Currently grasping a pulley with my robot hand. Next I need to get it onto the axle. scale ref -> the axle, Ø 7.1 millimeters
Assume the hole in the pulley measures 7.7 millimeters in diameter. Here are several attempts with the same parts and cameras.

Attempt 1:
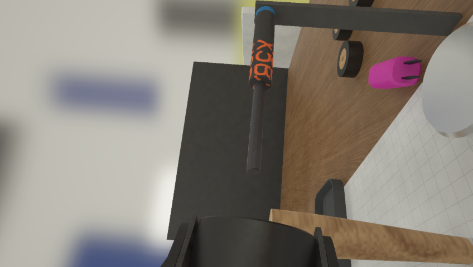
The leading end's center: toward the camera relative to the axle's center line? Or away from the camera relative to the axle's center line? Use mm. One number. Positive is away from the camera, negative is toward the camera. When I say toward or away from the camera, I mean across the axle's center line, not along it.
0
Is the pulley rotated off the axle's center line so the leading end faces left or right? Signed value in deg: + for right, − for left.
4
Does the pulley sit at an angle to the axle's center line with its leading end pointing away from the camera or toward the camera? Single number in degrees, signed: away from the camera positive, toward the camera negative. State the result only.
-4
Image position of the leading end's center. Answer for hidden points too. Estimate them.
(256, 230)
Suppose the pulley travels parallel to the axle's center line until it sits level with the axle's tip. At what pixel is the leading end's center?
(260, 172)
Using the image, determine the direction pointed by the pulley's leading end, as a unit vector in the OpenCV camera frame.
[0.16, -0.87, 0.47]

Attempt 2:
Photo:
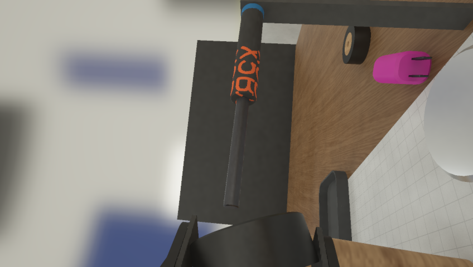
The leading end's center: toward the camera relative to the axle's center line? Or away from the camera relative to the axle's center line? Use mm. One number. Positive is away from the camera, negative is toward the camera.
1
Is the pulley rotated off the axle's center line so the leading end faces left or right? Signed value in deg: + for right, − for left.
-21
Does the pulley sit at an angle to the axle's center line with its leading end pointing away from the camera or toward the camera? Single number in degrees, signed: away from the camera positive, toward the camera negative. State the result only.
1
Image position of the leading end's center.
(246, 230)
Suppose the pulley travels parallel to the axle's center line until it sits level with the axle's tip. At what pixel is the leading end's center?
(248, 209)
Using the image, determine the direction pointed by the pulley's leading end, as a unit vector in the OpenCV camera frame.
[-0.26, -0.86, 0.44]

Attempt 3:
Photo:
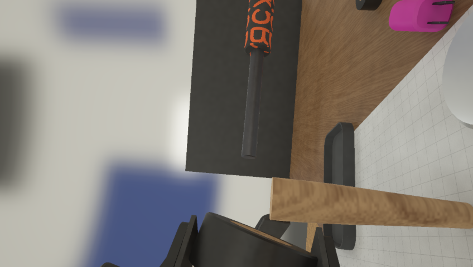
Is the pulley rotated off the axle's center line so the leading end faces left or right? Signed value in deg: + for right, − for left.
16
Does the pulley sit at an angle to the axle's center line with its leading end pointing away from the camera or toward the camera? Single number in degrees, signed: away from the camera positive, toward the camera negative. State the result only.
-1
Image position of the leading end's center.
(260, 233)
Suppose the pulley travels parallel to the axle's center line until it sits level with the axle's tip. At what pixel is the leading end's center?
(265, 158)
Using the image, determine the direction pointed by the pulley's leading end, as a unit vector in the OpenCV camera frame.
[0.36, -0.90, 0.25]

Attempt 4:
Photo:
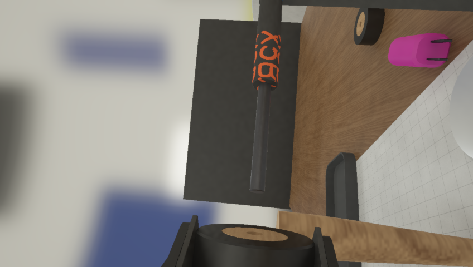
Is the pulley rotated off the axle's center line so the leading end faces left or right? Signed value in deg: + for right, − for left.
0
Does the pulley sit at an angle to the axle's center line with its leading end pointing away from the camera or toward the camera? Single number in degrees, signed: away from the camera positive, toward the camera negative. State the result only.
-13
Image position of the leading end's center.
(254, 233)
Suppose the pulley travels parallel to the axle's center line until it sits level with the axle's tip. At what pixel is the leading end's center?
(257, 191)
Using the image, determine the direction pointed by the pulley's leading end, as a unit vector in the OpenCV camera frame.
[0.09, -0.98, 0.18]

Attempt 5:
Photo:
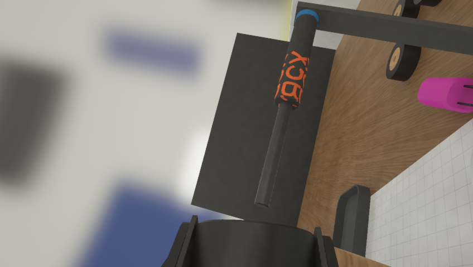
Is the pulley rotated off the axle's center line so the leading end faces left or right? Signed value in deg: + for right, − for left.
-10
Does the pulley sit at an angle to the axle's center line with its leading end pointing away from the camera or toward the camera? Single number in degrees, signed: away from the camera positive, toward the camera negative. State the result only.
1
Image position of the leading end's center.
(254, 230)
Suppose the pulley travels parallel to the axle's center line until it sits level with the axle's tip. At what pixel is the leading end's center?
(261, 204)
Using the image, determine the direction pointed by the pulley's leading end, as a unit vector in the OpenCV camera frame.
[0.10, -0.89, 0.45]

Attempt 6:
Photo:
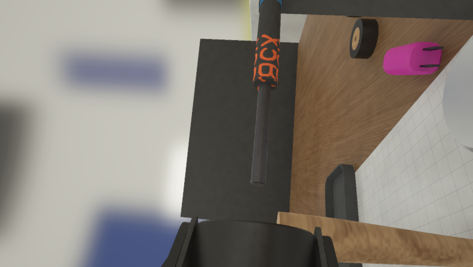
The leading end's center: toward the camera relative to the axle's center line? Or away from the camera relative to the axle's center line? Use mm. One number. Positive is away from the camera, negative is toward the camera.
0
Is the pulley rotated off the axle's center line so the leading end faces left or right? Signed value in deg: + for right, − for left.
0
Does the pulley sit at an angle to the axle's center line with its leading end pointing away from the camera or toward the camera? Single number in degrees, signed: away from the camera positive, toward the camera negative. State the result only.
0
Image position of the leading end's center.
(254, 230)
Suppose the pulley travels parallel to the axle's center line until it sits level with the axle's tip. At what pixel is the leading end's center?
(258, 184)
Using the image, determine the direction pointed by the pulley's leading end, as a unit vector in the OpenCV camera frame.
[0.10, -0.89, 0.45]

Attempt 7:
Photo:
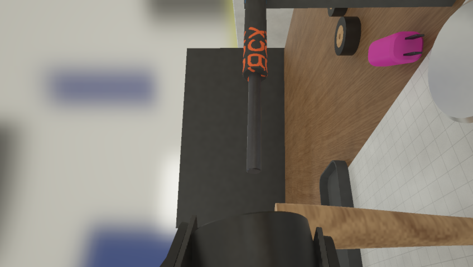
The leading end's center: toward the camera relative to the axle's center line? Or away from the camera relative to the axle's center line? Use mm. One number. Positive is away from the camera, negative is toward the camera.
4
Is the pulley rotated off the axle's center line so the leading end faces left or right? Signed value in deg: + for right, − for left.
-9
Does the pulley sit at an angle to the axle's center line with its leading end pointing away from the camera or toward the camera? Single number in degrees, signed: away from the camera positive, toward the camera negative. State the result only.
4
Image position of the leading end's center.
(250, 229)
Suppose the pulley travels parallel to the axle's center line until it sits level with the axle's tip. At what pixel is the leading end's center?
(250, 174)
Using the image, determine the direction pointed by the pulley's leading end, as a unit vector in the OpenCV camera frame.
[-0.11, -0.83, 0.54]

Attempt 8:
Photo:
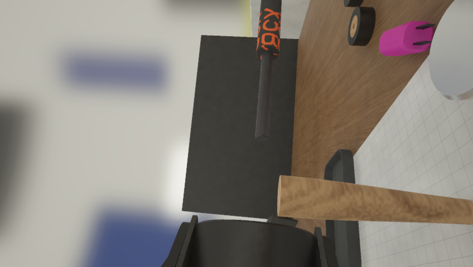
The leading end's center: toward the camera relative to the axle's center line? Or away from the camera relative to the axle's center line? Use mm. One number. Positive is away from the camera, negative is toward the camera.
-2
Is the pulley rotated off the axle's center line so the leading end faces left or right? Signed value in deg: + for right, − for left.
0
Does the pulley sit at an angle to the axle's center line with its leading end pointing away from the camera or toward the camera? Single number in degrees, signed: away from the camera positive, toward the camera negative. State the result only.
0
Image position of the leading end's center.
(254, 230)
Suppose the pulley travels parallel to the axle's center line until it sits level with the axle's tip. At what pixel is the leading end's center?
(261, 137)
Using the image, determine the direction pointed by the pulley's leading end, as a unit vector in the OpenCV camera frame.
[0.10, -0.89, 0.45]
